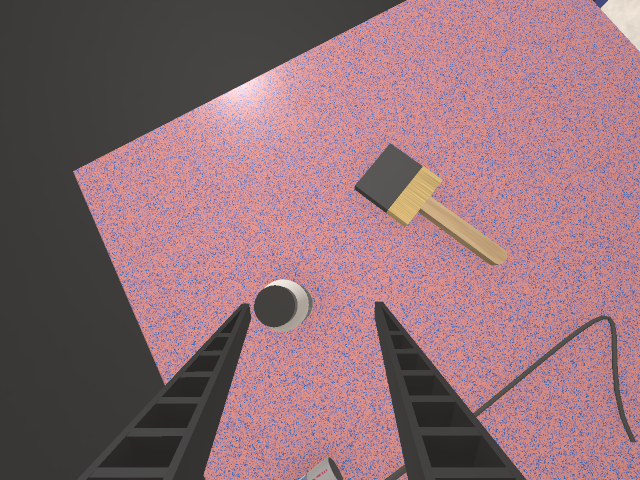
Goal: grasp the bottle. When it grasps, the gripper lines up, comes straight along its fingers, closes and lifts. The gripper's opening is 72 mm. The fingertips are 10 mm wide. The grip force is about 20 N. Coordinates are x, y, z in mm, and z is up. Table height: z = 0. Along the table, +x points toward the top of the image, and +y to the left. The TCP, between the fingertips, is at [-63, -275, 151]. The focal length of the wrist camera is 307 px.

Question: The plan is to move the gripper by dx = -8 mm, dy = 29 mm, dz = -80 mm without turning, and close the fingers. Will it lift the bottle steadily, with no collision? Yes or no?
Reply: Yes

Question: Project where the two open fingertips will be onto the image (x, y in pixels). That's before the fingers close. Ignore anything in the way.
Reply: [239, 316] and [325, 315]

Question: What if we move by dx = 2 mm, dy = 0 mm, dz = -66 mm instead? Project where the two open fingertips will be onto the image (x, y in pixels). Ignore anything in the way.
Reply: [271, 305] and [362, 303]

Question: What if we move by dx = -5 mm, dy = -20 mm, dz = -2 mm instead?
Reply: [284, 318] and [408, 317]

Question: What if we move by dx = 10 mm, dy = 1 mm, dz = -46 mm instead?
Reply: [265, 294] and [363, 292]

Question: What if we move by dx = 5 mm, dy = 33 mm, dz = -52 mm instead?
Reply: [224, 301] and [320, 300]

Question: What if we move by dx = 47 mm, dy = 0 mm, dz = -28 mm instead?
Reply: [263, 240] and [366, 238]

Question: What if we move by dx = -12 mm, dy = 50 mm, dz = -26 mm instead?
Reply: [185, 327] and [293, 326]

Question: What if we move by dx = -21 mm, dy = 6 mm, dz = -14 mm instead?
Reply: [244, 345] and [362, 344]

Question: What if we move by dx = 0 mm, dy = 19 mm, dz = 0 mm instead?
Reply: [217, 310] and [341, 309]
